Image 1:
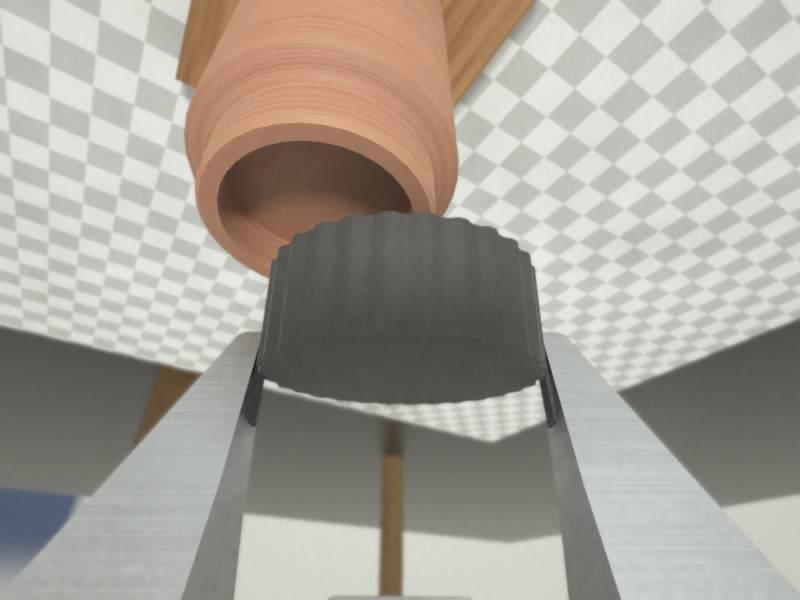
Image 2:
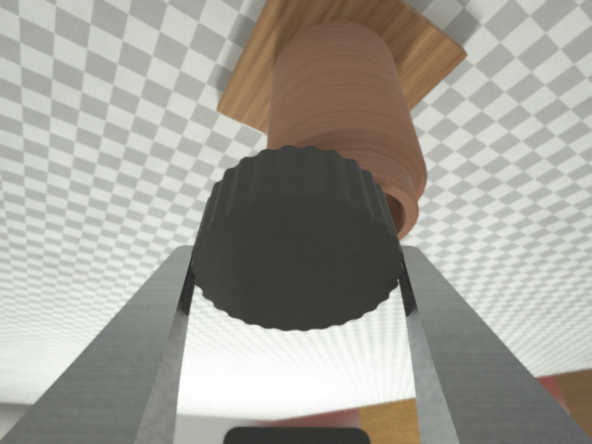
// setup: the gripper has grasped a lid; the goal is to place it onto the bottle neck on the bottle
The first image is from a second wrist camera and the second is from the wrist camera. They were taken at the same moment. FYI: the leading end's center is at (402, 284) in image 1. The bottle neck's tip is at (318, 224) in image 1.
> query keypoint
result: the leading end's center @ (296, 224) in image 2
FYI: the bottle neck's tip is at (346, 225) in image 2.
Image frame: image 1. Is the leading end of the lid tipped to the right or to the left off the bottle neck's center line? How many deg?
left, 1 degree
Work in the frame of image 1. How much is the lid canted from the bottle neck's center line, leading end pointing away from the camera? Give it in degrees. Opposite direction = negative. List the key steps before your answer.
Leading end at (402, 284)
20 mm back along its center line: (401, 377)
If it were straight, that would be at (402, 369)
The difference has a component of 10.0 px further from the camera
At about 2.42 px/mm, that's 10.0 / 2.42 = 4.1 mm
Its tail end leans asin(4.1 / 20) = 12° that way, so its leading end points nearer to the camera
Final answer: -12
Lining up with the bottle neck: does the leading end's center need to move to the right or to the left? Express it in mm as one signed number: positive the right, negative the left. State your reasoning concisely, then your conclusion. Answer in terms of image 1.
Leading end at (402, 284), bottle neck at (318, 224)
Gap along the axis ≈ 7.3 mm
Pushed straight on, it lands at (402, 258)
Its miss has a component of 86.3 px to the right
Scale that way ≈ 4.73 px/mm
Offset = 86.3 / 4.73 = 18.2 mm
Final answer: -18.2
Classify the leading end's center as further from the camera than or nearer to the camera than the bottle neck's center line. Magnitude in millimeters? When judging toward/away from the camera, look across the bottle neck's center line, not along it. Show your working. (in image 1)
Image 1: leading end at (402, 284), bottle neck at (318, 224)
Image 2: leading end at (296, 224), bottle neck at (346, 225)
Let g be the gap along the axis, d the offset away from image 1's camera, and s the offset to the right in image 1
s ≈ 18.3 mm
In image 1 it looks 9.4 mm out along the axis: 0.72 g + 0.69 d - 0.09 s = 9.4
In image 2 it looks -1.7 mm out along the axis: 0.82 g - 0.54 d - 0.17 s = -1.7
Solving: g = 7.3 mm, d = 8.4 mm
Final answer: further, 8.4 mm
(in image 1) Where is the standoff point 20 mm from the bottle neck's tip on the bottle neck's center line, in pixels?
(306, 305)
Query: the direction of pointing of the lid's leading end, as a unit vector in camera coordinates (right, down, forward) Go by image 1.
[0.01, -0.92, 0.40]
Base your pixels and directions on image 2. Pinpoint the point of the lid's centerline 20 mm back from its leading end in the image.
(297, 276)
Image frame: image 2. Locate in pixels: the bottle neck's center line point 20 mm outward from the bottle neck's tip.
(352, 278)
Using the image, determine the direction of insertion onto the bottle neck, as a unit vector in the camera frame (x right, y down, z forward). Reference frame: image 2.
[0.00, -0.81, 0.58]
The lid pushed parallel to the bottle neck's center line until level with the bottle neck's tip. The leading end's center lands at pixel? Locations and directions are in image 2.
(296, 205)
